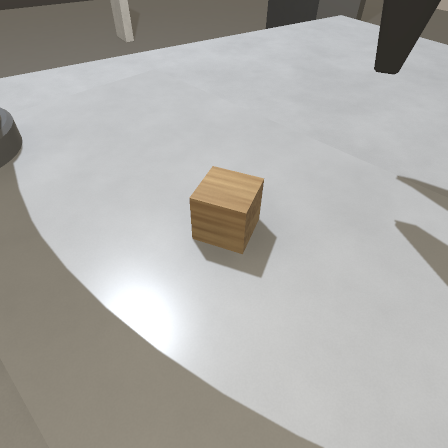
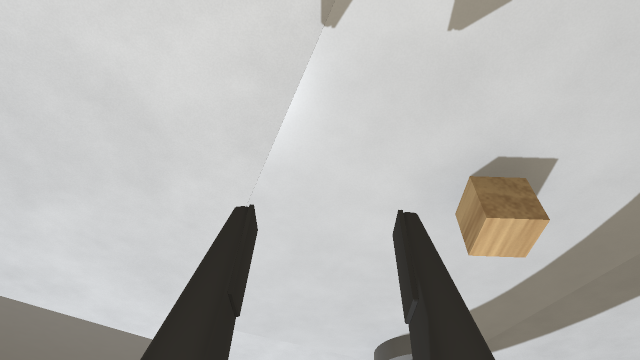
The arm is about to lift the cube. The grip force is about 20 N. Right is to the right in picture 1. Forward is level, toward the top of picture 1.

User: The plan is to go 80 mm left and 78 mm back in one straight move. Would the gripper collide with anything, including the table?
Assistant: No
